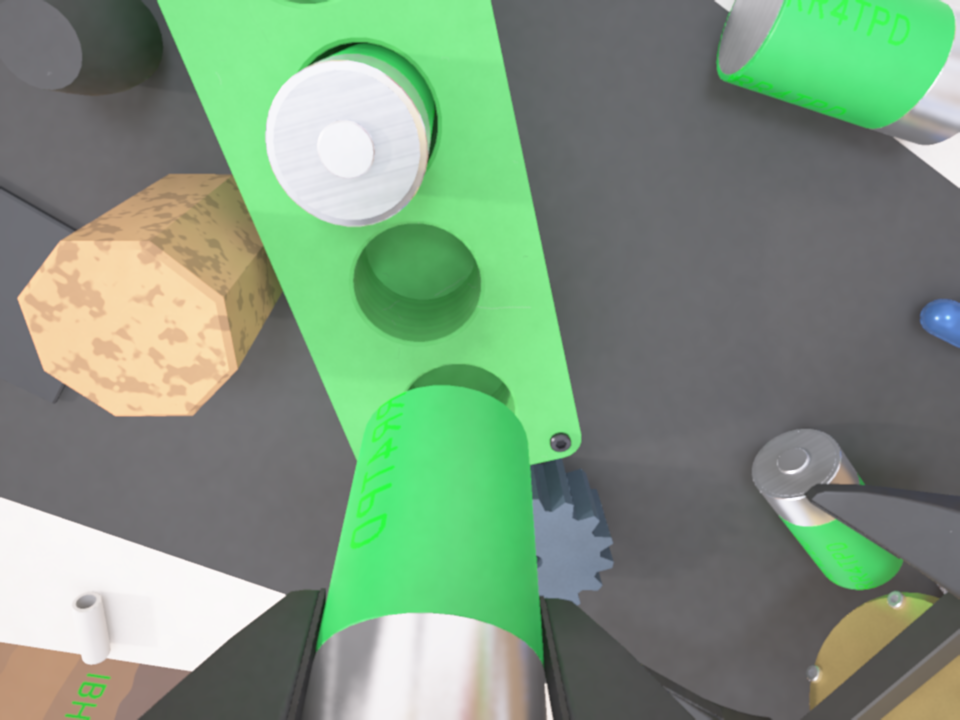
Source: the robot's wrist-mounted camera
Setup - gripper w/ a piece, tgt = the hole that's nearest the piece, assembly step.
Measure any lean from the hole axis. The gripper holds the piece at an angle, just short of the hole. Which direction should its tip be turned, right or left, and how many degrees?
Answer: Left, 2 degrees
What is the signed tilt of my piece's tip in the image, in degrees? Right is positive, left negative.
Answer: 2°
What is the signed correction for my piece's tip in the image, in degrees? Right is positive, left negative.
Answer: -2°
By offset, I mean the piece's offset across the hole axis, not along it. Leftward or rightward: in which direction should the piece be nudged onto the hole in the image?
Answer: Leftward
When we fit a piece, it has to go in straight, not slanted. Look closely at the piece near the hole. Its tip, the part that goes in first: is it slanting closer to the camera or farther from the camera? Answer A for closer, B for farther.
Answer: A
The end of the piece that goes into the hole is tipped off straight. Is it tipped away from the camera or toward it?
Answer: toward
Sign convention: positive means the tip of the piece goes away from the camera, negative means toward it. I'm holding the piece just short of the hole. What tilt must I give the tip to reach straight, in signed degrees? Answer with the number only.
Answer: 8
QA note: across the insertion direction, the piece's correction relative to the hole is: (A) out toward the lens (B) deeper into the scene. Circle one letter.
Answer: A
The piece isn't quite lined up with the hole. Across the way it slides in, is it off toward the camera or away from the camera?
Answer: away
